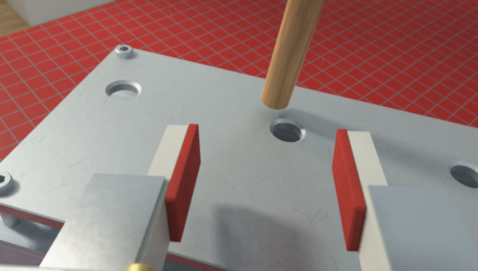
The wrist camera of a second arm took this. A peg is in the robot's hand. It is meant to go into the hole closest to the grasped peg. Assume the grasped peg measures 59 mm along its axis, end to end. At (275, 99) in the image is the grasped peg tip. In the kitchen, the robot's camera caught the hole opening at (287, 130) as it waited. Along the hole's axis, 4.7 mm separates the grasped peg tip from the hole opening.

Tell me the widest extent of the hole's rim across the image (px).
31
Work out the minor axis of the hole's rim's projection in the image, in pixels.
19
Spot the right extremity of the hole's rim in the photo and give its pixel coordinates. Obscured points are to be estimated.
(302, 133)
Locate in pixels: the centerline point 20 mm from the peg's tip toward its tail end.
(289, 55)
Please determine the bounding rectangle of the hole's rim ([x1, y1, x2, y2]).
[272, 120, 302, 140]
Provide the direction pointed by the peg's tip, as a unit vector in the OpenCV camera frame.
[-0.17, 0.66, 0.74]
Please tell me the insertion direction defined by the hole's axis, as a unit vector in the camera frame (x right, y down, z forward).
[-0.11, 0.75, 0.65]
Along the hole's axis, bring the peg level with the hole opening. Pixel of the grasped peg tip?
(272, 110)
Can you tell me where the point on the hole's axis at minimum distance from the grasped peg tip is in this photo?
(290, 119)
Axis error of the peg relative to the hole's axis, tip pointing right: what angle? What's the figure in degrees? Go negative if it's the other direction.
-5
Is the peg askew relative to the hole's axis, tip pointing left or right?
left
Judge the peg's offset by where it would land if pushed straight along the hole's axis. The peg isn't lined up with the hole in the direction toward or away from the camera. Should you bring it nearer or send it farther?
Nearer
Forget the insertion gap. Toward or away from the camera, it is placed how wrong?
Too far away from the camera
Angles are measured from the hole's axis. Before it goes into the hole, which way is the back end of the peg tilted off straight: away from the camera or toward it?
The back end is tilted 7° toward the camera.
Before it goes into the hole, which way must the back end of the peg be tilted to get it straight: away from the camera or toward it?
The back end must be tilted 7° away from the camera.
